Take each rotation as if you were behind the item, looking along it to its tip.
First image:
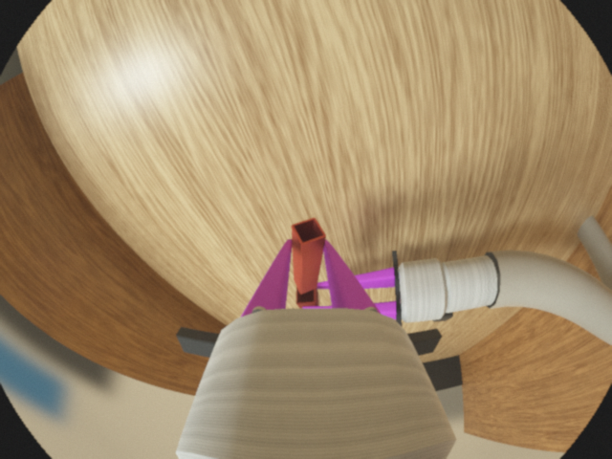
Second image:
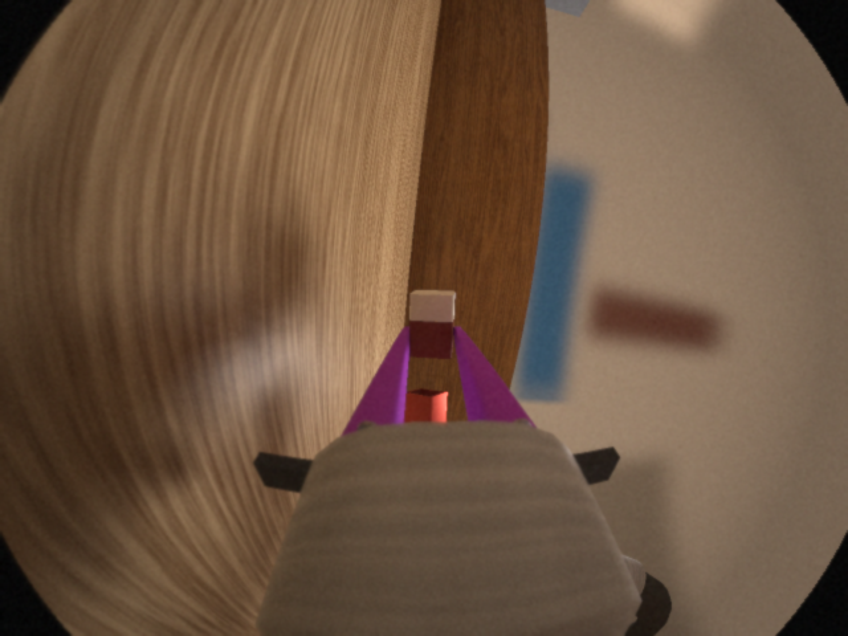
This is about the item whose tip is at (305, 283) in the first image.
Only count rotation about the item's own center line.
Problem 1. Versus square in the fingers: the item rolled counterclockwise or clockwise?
Counterclockwise

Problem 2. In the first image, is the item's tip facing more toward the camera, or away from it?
Away
